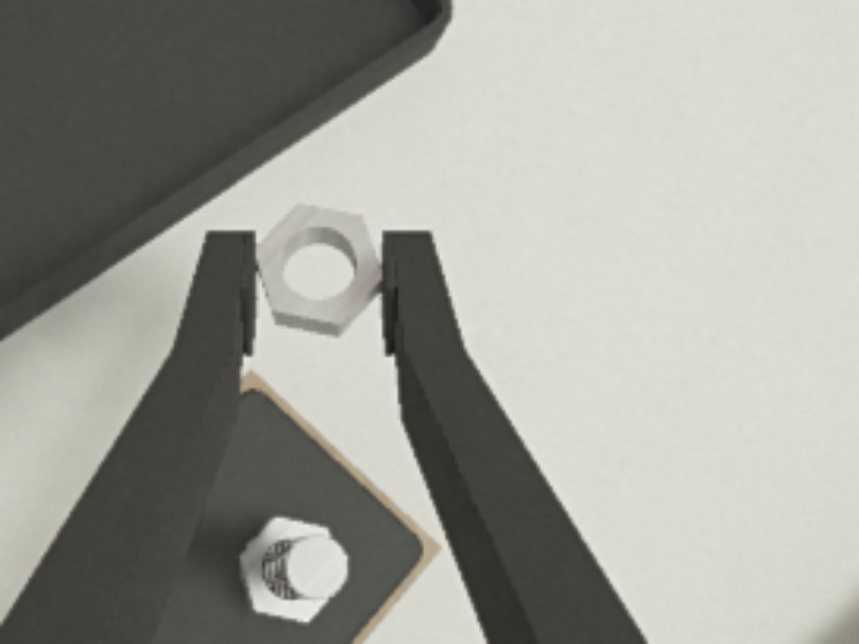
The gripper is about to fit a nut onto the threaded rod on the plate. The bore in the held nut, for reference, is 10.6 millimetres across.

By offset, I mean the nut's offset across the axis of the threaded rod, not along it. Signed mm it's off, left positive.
2.7 mm
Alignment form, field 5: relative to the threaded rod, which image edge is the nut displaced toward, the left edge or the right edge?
Left edge
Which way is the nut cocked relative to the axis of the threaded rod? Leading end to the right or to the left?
right
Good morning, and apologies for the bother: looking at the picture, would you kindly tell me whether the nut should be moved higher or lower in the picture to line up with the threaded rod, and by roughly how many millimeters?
Lower, by 40.2 mm
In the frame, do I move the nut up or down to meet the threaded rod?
down
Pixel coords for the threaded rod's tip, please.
(316, 566)
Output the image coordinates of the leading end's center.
(318, 279)
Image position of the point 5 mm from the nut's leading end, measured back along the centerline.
(318, 269)
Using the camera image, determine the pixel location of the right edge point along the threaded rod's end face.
(348, 567)
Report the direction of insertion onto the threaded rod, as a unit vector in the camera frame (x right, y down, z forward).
[-0.16, 0.25, 0.95]
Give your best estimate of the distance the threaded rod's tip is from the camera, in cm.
19.6 cm
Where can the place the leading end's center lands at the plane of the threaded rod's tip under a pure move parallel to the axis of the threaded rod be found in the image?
(300, 306)
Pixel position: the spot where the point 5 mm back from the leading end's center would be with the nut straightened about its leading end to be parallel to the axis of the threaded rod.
(324, 271)
